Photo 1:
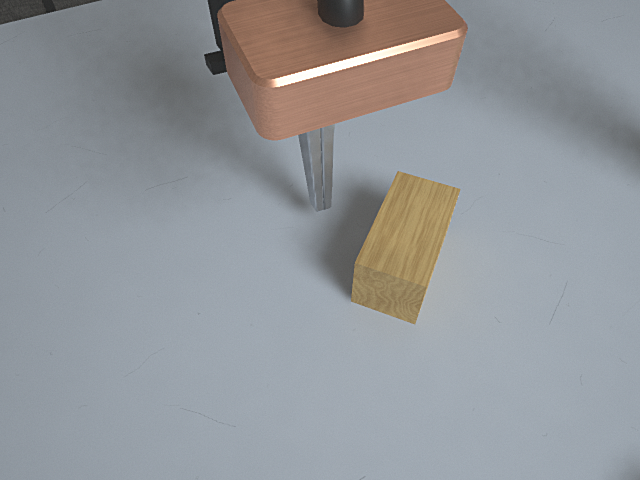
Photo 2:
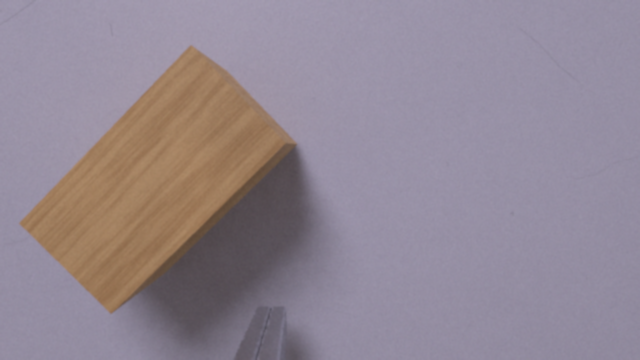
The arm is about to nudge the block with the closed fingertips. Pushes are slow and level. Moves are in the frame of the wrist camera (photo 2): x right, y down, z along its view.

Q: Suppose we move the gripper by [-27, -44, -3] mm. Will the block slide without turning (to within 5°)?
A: Yes.

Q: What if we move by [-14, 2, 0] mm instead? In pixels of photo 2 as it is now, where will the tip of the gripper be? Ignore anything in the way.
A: [233, 323]
